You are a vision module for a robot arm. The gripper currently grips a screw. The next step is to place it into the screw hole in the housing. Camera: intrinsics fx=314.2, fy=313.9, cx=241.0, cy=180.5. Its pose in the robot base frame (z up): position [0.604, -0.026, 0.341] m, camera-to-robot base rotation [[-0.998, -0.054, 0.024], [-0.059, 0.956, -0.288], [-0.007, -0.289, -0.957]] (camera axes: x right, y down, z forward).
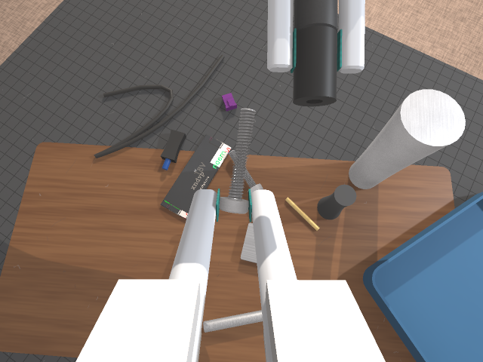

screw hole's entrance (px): (314,101)
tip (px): (248,109)
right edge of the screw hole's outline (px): (323,101)
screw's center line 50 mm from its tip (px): (233,206)
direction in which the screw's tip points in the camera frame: [0.15, -0.99, -0.05]
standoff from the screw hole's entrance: 4.7 mm
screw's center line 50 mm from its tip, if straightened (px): (247,207)
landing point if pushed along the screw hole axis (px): (248,100)
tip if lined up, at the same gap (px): (314,110)

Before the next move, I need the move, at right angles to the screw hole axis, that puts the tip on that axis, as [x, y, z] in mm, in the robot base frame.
[-33.7, -1.7, -0.6]

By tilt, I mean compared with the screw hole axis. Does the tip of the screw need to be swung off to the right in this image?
No.

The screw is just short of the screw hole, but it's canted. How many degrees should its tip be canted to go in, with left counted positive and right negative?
+8.2°

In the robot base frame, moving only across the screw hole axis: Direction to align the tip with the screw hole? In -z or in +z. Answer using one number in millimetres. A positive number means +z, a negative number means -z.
-0.6

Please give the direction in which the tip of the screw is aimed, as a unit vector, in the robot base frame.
[-0.10, -0.94, 0.33]

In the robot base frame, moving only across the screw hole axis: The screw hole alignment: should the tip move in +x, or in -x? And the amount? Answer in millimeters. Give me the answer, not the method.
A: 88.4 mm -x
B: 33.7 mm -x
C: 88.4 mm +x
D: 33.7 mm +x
B
